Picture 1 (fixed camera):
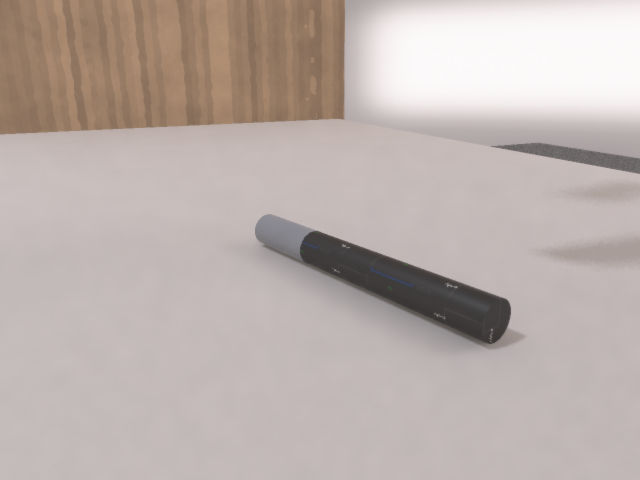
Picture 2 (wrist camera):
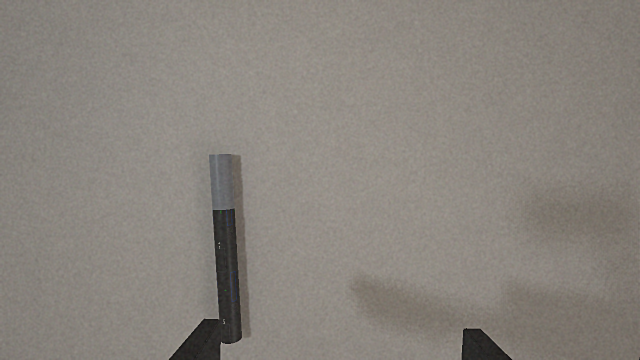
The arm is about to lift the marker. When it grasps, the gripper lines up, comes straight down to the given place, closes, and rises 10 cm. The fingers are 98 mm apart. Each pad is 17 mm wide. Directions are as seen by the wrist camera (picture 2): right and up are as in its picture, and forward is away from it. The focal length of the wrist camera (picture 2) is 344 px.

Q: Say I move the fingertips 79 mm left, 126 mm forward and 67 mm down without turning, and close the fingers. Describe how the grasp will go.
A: The fingers miss it, and close on air.
